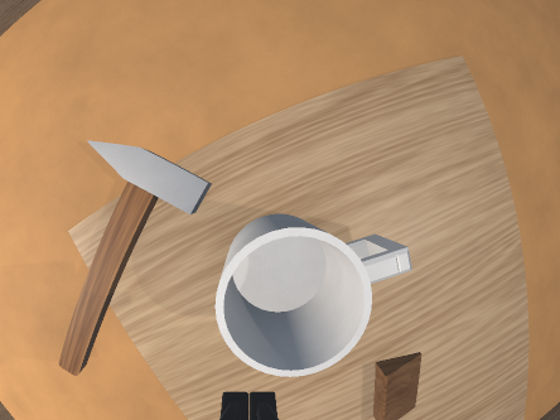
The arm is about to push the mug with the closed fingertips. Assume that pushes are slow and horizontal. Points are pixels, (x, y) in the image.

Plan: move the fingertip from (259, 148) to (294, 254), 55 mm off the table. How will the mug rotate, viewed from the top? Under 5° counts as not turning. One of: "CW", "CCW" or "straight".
straight
